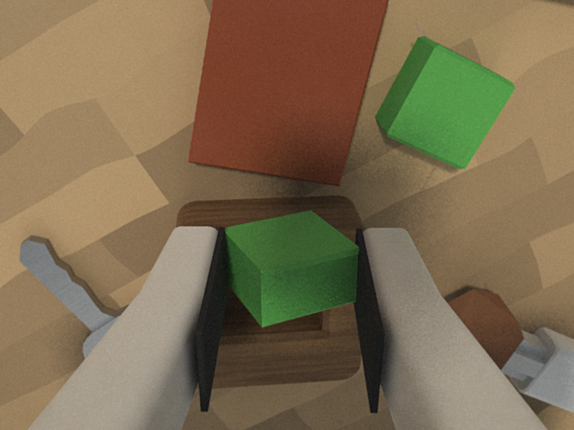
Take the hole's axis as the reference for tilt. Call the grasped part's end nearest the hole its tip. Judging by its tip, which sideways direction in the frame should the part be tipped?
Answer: Right
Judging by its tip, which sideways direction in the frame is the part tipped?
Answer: Left
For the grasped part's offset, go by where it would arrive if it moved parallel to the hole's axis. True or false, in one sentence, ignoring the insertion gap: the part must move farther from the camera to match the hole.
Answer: True, it must move farther from the camera.
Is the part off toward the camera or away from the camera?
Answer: toward the camera
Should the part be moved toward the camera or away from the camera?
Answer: away from the camera
